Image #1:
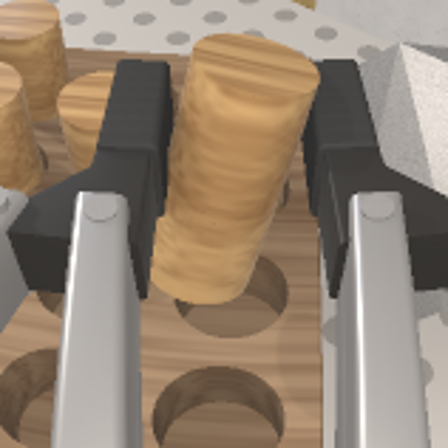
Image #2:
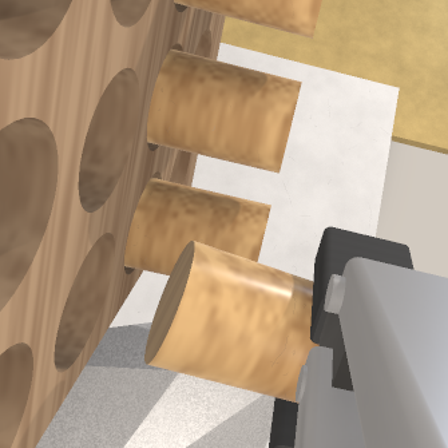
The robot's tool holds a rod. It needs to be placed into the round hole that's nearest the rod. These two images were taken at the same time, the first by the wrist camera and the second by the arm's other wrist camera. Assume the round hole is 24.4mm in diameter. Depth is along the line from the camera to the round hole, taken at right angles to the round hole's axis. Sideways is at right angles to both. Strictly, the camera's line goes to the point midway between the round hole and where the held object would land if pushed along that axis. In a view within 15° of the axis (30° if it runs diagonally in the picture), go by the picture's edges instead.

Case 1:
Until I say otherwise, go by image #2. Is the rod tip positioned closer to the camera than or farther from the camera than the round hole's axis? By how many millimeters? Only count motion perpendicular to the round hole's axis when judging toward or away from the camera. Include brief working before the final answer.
Image #2: tip at (169, 299), round hole at (87, 299)
Image #1: tip at (196, 265), round hole at (231, 291)
Let g be the gap along the axis, d the offset away from image #2's camera, and s the offset downward in image #2
s ≈ -2.8 mm
In image #2 it looks 12.7 mm out along the axis: 0.97 g + 0.25 d = 12.7
In image #1 it looks -6.5 mm across the axis (right is positive): 0.68 d + 0.74 s = -6.5
Solving: g = 14.8 mm, d = -6.5 mm
Answer: Closer, 6.5 mm

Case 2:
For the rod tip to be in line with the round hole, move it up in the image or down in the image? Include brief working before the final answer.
Tip at (169, 299), round hole at (87, 299)
Gap along the axis ≈ 14.8 mm
Pushed straight in, it lands at (83, 281)
Its miss has a component of 17.2 px up in the image
Scale that way ≈ 6.17 px/mm
Offset = 17.2 / 6.17 = 2.8 mm
Answer: Down

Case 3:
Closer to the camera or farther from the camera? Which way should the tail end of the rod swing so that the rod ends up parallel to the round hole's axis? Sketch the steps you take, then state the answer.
If it were straight, the rod would be seen about 83° from end-on
It's seen about 99° from end-on
Its tail end leans 99 - 83 = 16° farther from the camera, so its tip points closer to the camera
Answer: Closer
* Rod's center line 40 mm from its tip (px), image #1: (245, 102)
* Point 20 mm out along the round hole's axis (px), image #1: (229, 238)
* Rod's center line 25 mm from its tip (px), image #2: (297, 337)
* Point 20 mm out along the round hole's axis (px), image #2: (197, 322)
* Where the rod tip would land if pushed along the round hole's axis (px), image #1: (200, 303)

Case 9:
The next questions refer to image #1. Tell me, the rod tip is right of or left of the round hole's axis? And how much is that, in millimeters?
Left, 6.6 mm
